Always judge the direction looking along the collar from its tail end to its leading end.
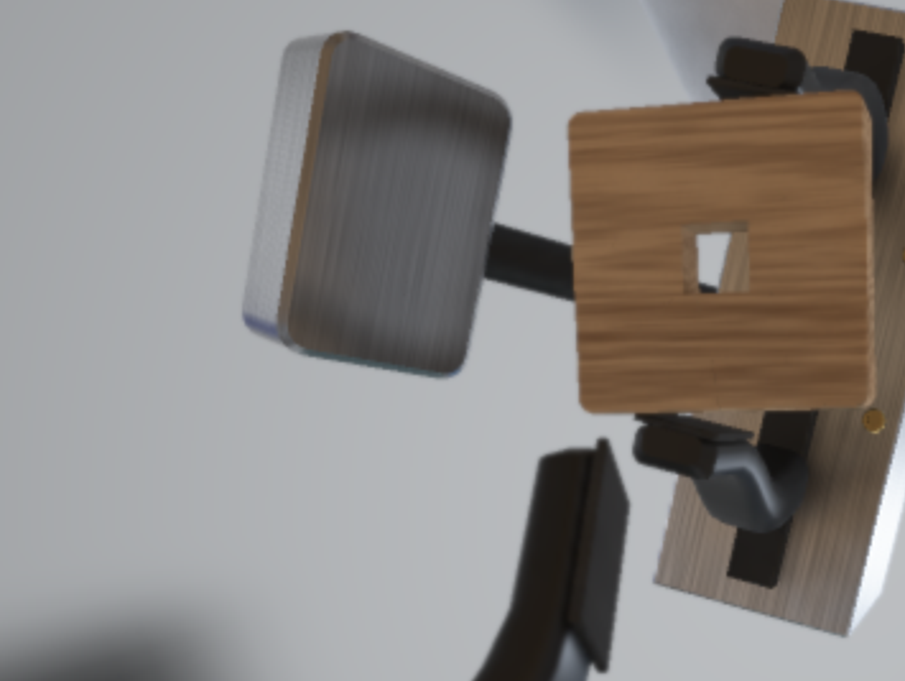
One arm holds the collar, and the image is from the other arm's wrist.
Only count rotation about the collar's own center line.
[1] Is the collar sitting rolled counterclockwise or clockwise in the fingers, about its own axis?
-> Clockwise
